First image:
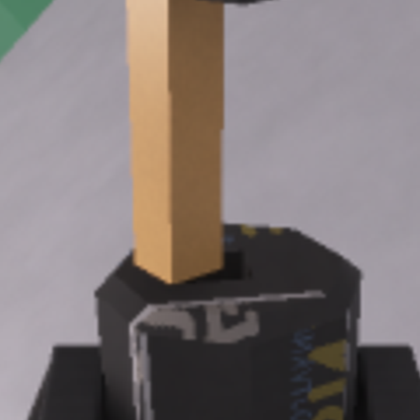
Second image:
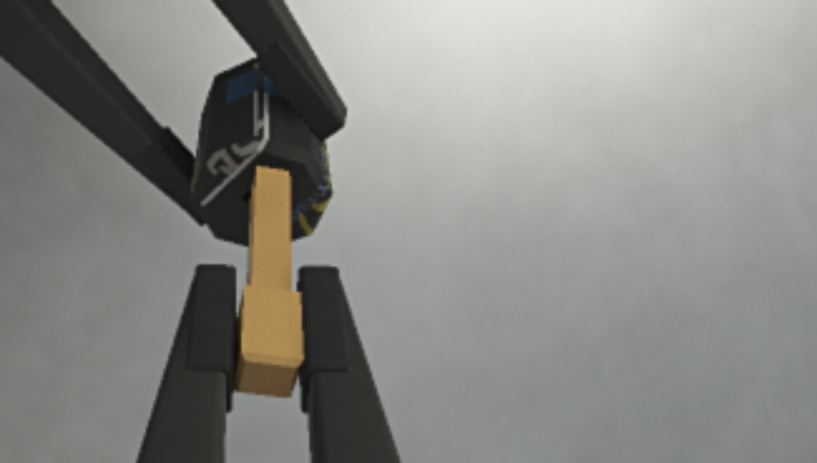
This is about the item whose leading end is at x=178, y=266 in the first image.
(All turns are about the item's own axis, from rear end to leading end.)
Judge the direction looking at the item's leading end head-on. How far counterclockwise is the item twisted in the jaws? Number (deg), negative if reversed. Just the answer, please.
+9
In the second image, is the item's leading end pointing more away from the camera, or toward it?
away
